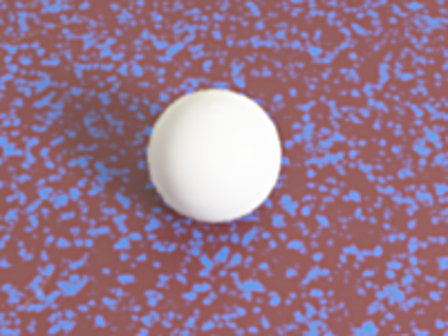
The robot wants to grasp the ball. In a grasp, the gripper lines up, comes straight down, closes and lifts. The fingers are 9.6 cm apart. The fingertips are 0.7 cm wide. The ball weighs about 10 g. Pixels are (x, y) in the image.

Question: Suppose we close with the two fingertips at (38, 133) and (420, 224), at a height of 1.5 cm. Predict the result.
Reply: It's held firmly, and lifts cleanly.
